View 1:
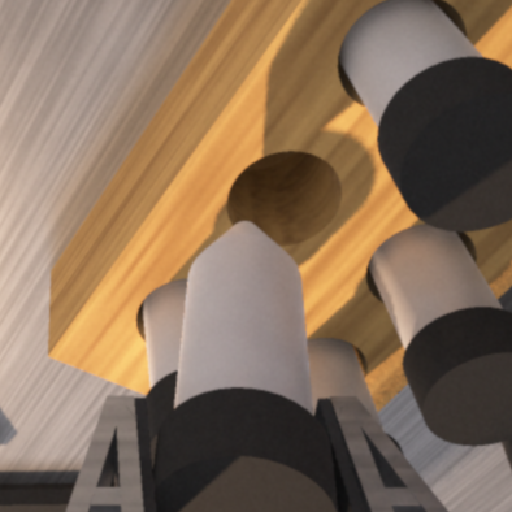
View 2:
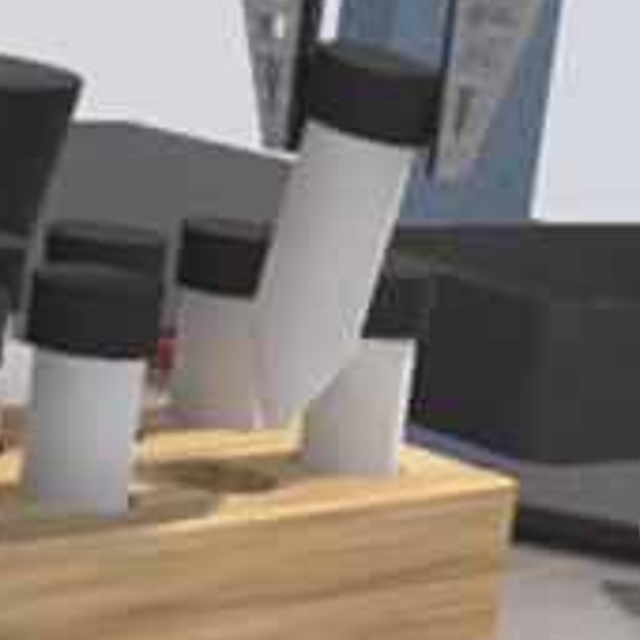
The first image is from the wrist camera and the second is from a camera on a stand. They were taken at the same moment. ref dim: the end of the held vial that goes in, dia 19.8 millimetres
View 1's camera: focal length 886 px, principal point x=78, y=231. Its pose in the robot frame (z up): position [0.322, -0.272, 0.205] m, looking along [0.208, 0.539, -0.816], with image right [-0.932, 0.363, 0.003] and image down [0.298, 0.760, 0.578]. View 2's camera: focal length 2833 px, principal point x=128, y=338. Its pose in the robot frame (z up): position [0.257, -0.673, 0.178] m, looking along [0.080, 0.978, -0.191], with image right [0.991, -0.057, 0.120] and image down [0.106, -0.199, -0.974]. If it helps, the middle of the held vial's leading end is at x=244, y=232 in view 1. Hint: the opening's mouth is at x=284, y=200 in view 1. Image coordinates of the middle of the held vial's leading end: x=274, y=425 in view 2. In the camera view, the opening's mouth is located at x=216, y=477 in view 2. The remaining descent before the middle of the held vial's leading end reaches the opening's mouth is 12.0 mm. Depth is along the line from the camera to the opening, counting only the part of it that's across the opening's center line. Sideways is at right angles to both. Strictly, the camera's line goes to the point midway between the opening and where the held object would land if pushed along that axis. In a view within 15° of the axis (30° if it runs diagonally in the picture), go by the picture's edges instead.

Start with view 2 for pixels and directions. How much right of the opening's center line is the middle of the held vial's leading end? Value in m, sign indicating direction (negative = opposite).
0.010
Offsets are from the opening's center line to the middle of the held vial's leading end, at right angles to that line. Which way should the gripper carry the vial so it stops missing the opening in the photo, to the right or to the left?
It should carry it to the left.
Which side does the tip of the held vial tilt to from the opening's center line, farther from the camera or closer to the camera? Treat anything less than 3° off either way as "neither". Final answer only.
farther
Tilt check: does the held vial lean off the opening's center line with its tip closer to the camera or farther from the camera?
farther
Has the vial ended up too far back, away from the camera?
No
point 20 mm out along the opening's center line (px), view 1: x=304, y=259
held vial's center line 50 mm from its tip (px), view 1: x=242, y=411
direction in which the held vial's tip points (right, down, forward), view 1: [0.16, -0.52, 0.84]
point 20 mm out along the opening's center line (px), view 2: x=229, y=373
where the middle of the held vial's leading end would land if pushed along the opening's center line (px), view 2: x=266, y=488
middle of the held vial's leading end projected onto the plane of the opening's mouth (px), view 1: x=235, y=198
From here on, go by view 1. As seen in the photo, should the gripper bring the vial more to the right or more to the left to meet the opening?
It should bring it more to the right.
